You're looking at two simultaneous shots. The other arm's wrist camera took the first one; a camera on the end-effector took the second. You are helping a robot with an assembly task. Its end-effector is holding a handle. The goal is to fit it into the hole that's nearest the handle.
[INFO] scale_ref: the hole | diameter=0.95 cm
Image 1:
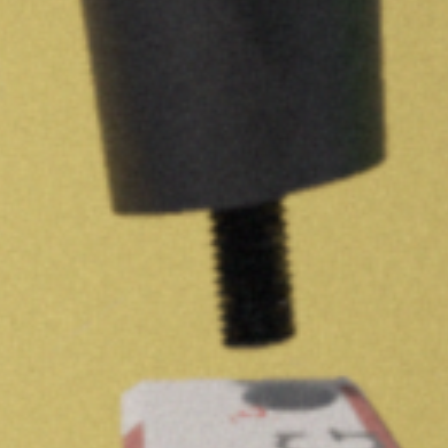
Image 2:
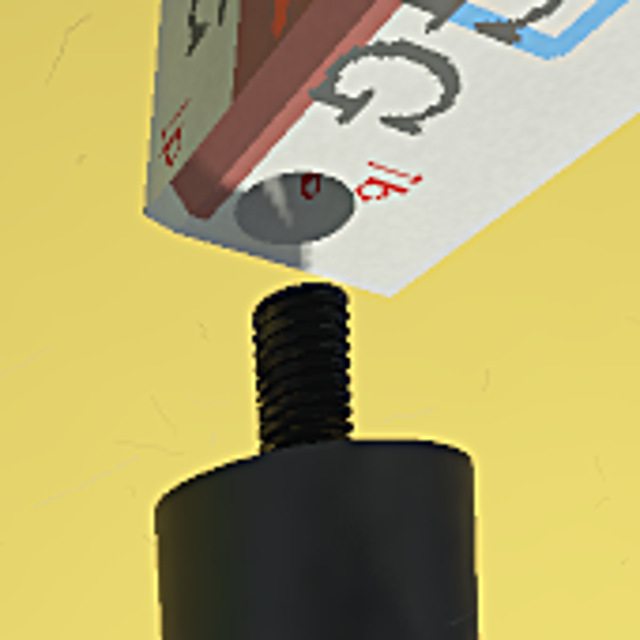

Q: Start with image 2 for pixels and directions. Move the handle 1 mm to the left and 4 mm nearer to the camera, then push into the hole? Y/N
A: No. Tilt the handle's tail end 8° to the left and 4° nearer to the camera, pivoting on its leading end. Then make that move, and guide it straight in.
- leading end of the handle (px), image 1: [258, 339]
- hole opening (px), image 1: [288, 397]
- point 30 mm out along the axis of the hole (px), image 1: [312, 76]
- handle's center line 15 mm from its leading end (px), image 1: [244, 190]
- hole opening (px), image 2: [294, 210]
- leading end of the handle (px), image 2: [299, 303]
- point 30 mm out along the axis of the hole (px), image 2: [261, 585]
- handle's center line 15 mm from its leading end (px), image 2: [307, 487]
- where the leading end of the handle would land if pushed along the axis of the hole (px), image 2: [305, 238]
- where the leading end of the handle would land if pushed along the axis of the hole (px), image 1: [255, 390]

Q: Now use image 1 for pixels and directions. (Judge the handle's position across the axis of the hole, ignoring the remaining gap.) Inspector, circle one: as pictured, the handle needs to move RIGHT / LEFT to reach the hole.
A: Right

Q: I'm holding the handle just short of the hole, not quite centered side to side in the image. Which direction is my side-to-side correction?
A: Rightward.
